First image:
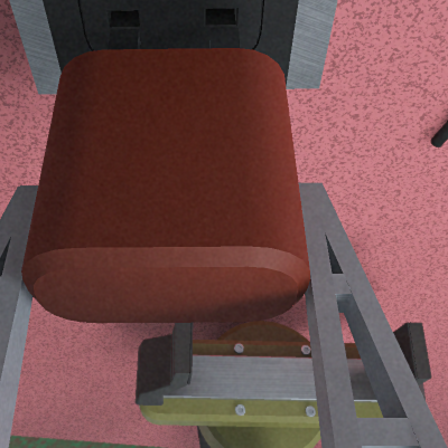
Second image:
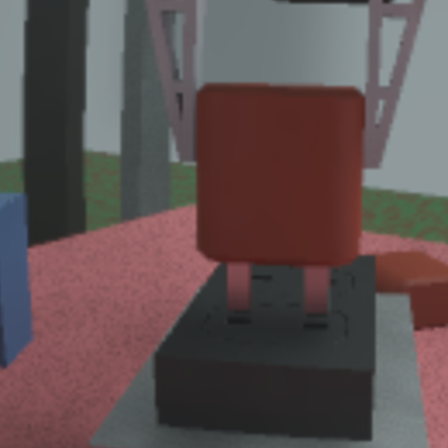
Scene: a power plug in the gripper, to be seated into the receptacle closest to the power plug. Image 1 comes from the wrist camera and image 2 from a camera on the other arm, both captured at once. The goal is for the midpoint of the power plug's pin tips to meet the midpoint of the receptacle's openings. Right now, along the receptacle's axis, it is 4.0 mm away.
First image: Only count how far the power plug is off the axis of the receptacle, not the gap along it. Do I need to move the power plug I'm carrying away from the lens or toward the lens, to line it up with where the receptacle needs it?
I need to move it toward the lens.
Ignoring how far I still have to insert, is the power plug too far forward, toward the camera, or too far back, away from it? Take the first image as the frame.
It's too far back.
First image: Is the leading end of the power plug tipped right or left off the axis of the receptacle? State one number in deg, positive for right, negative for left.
1
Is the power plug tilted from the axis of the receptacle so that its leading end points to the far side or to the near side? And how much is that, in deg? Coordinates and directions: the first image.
far side, 1°
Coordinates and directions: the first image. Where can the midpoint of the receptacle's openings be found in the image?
(172, 18)
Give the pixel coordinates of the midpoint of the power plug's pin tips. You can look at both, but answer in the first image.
(174, 34)
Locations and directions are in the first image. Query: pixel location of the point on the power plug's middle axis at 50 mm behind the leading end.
(168, 225)
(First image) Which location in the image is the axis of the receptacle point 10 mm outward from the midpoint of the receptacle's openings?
(171, 48)
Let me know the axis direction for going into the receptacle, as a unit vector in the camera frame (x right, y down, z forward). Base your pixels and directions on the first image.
[-0.02, -0.78, 0.62]
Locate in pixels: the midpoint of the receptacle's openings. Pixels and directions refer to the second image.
(276, 323)
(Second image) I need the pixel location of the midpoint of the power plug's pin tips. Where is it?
(278, 311)
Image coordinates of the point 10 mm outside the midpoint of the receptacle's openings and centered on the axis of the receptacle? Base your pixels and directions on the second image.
(277, 289)
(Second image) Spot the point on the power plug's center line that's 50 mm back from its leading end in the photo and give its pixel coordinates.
(280, 134)
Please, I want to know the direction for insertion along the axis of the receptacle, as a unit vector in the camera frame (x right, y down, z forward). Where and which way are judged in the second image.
[-0.06, 0.99, 0.14]
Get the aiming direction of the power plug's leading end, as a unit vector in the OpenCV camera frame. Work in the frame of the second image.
[-0.04, 0.99, 0.13]
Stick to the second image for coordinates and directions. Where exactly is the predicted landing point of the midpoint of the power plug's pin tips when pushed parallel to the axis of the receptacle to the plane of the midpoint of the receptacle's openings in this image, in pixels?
(278, 324)
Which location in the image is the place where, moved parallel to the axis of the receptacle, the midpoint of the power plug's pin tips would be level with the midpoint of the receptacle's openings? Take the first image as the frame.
(174, 22)
